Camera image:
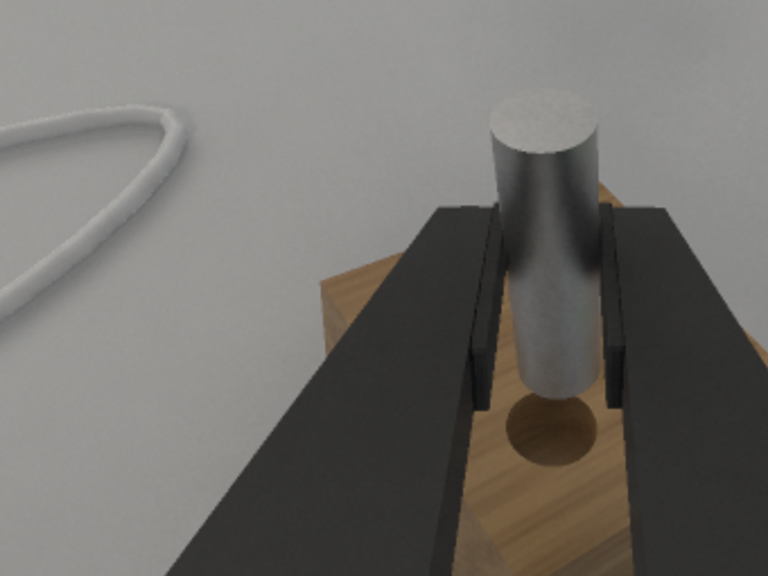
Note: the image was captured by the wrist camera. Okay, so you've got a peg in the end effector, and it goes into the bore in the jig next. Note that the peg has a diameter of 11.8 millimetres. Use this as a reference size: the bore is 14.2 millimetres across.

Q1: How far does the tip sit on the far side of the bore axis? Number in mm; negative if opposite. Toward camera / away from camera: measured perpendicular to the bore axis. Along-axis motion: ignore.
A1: -2.6
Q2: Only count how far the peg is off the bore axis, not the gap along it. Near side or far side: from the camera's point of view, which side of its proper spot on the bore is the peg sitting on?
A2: Near side
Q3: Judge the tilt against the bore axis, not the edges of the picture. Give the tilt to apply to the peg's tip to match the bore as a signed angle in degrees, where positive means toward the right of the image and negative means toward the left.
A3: -9°
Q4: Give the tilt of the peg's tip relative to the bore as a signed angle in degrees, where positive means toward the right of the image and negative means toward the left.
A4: +9°
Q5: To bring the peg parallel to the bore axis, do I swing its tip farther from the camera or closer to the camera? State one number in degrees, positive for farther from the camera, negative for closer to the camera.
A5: -1
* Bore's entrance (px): (552, 426)
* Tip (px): (559, 364)
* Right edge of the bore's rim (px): (597, 434)
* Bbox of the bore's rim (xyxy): [506, 390, 597, 466]
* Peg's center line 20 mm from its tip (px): (553, 265)
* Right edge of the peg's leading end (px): (601, 367)
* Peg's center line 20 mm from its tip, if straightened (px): (577, 266)
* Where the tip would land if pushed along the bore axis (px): (546, 440)
